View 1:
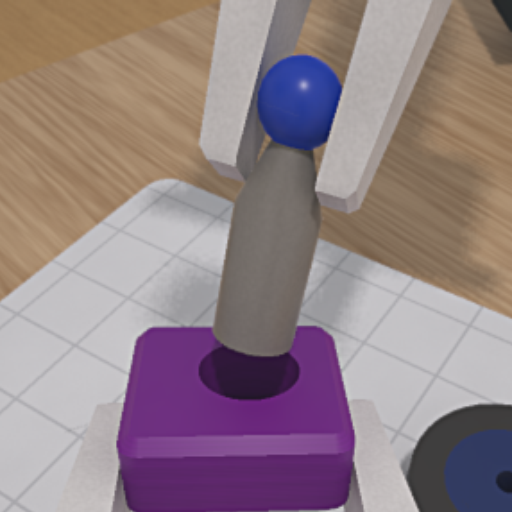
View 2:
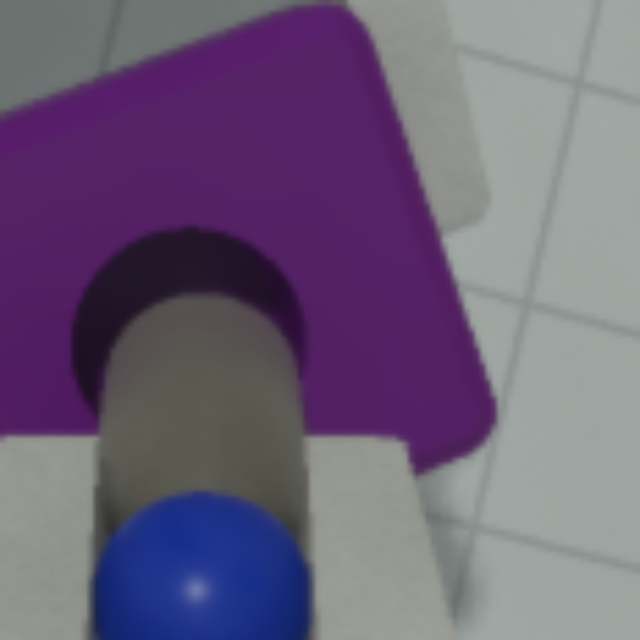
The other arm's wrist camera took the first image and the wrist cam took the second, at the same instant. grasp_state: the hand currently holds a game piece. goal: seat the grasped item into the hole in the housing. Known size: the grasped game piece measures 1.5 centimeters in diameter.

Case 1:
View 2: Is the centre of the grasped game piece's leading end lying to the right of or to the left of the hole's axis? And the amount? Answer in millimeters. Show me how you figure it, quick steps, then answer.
Leading end at (202, 385), hole at (190, 346)
Gap along the axis ≈ 5.4 mm
Pushed straight in, it lands at (193, 374)
Its miss has a component of 2.4 px right
Scale that way ≈ 12.46 px/mm
Offset = 2.4 / 12.46 = 0.2 mm
Answer: Right, 0.2 mm
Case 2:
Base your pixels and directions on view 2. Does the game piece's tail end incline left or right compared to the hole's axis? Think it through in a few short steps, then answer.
Leading end at (202, 385)
30 mm back along its center line: (202, 535)
If it were straight, that would be at (267, 457)
The difference has a component of 64.4 px left
At about 15.42 px/mm, that's 64.4 / 15.42 = 4.2 mm
Its tail end leans asin(4.2 / 30) = 8° that way, so its leading end points right
Answer: Left
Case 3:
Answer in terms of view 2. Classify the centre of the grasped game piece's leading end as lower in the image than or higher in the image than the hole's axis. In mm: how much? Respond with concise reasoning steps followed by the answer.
Leading end at (202, 385), hole at (190, 346)
Gap along the axis ≈ 5.4 mm
Pushed straight in, it lands at (193, 374)
Its miss has a component of 28.1 px toward the bottom of the picture
Scale that way ≈ 12.43 px/mm
Offset = 28.1 / 12.43 = 2.3 mm
Answer: Lower, 2.3 mm
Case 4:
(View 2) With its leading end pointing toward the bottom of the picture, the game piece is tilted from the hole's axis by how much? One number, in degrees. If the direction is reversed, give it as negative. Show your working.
Leading end at (202, 385)
30 mm back along its center line: (202, 535)
If it were straight, that would be at (267, 457)
The difference has a component of 77.6 px toward the bottom of the picture
At about 15.2 px/mm, that's 77.6 / 15.2 = 5.1 mm
Its tail end leans asin(5.1 / 30) = 10° that way, so its leading end points toward the top of the picture
Answer: -10
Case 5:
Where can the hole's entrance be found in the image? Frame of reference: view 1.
(249, 369)
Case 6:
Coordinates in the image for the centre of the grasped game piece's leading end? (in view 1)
(252, 338)
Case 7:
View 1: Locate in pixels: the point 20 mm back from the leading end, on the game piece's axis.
(274, 233)
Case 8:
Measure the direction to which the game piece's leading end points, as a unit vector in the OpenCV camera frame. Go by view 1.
[-0.22, 0.82, 0.52]
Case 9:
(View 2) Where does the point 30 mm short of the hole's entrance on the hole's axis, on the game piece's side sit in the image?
(250, 408)
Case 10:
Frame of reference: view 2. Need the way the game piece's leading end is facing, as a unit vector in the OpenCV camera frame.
[-0.09, -0.40, 0.91]
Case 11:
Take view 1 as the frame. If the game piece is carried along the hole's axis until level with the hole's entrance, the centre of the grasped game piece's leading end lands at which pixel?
(252, 362)
